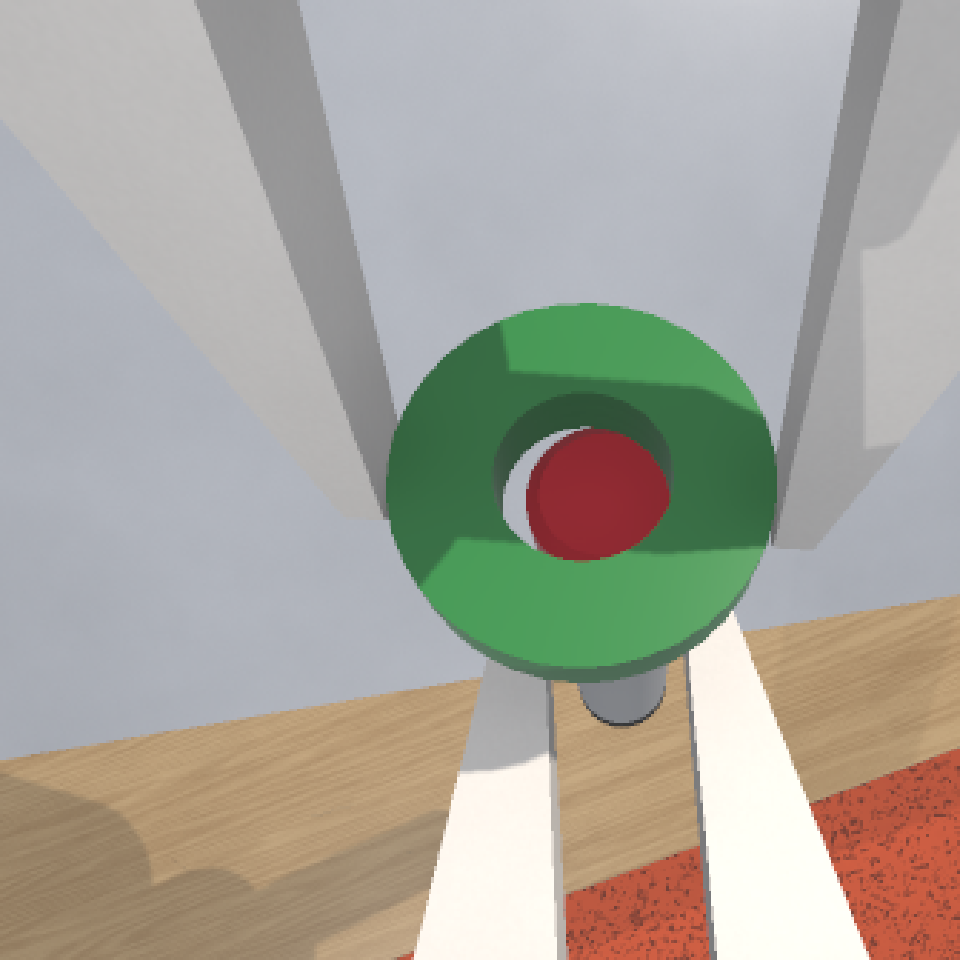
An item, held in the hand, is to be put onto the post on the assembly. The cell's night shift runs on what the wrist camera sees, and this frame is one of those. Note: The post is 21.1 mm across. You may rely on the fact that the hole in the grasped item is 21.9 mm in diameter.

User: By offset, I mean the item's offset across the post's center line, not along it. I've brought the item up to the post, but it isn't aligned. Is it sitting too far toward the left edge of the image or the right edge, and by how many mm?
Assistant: The left edge, 2.4 mm

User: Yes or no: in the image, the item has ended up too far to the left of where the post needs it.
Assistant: Yes

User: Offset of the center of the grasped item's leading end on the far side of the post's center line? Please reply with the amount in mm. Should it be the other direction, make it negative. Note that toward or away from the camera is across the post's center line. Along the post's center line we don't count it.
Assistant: -1.4

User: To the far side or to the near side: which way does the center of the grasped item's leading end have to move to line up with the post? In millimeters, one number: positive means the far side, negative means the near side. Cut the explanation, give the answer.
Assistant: 1.4

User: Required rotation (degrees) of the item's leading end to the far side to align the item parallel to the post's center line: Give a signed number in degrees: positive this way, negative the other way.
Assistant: 0

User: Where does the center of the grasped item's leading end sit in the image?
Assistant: (586, 504)

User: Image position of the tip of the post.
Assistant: (604, 493)

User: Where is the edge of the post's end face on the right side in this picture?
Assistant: (668, 485)

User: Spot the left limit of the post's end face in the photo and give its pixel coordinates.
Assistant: (539, 500)

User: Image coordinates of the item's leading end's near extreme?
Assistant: (607, 681)

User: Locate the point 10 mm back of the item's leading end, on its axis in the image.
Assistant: (583, 475)

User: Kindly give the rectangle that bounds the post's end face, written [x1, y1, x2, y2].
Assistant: [538, 433, 669, 555]

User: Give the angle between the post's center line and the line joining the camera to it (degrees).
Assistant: 21°

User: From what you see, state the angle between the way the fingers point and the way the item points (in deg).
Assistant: 17°

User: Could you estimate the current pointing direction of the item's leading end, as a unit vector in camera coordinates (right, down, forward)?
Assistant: [-0.04, 0.31, 0.95]

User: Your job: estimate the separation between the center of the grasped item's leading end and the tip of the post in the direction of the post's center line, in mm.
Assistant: 0.5 mm

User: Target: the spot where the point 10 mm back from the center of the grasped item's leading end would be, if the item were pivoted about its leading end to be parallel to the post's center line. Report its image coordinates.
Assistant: (582, 475)

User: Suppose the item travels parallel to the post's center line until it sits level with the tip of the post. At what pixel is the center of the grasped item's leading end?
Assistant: (586, 505)
